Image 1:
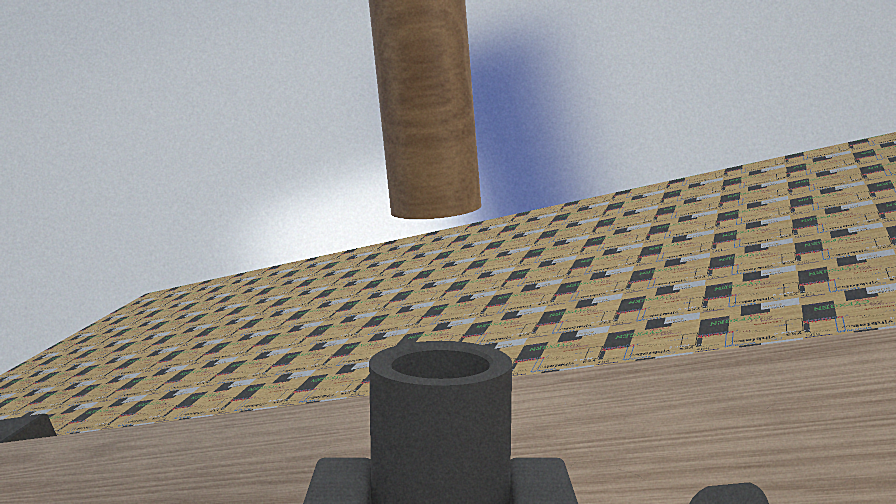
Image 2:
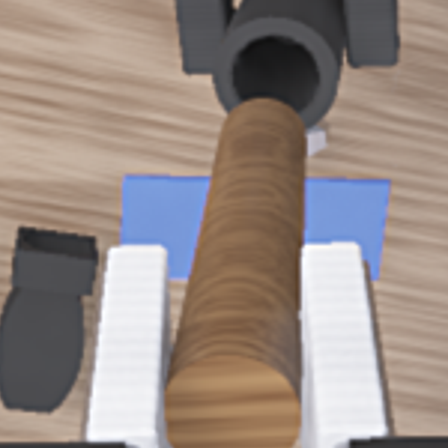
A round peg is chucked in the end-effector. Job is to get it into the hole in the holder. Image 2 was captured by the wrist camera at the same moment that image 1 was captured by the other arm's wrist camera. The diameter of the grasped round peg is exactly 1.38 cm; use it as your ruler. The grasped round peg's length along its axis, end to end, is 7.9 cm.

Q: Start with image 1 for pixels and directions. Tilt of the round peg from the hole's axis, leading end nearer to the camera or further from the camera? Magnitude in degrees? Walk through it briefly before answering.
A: If it were straight, the round peg would be seen about 82° from end-on
It's seen about 79° from end-on
Its rear end leans 82 - 79 = 3° nearer to the camera, so its leading end points further from the camera
So: 3° further

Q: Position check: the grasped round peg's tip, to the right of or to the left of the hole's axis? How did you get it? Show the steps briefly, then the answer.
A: Leading end at [436, 209], hole at [440, 361]
Gap along the axis ≈ 23.5 mm
Pushed straight in, it lands at [436, 358]
Its miss has a component of 4.4 px to the left
Scale that way ≈ 6.43 px/mm
Offset = 4.4 / 6.43 = 0.7 mm
So: Left

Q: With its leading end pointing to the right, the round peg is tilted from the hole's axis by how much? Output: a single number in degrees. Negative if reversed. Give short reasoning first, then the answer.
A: Leading end at [436, 209]
20 mm back along its center line: [423, 75]
If it were straight, that would be at [435, 74]
The difference has a component of 12.1 px to the left
At about 6.83 px/mm, that's 12.1 / 6.83 = 1.8 mm
Its rear end leans asin(1.8 / 20) = 5° that way, so its leading end points to the right
So: 5

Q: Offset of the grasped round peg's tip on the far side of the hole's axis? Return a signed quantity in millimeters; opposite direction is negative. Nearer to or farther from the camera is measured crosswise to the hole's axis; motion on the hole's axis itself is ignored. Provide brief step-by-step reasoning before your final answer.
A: Image 1: leading end at [436, 209], hole at [440, 361]
Image 2: leading end at [263, 140], hole at [275, 78]
Let g be the gap along the axis, d the offset away from image 1's camera, and s the offset to the right in image 1
s ≈ -0.7 mm
In image 1 it looks 22.8 mm out along the axis: 0.95 g + 0.31 d = 22.8
In image 2 it looks 9.8 mm out along the axis: 0.37 g + 0.86 d + 0.34 s = 9.8
Solving: g = 23.5 mm, d = 1.6 mm
So: 1.6
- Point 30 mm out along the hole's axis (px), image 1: [440, 166]
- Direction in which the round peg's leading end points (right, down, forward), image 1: [0.09, 0.97, 0.24]
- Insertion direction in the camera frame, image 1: [0.00, 0.98, 0.18]
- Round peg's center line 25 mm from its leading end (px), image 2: [256, 201]
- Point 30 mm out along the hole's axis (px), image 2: [252, 149]
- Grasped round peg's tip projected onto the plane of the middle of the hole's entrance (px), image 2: [279, 86]

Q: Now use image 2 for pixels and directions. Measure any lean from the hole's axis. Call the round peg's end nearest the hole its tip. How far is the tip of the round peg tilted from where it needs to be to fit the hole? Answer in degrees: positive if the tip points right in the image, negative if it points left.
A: -3°

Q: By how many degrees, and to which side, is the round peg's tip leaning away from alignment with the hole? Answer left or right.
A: 3 degrees, left
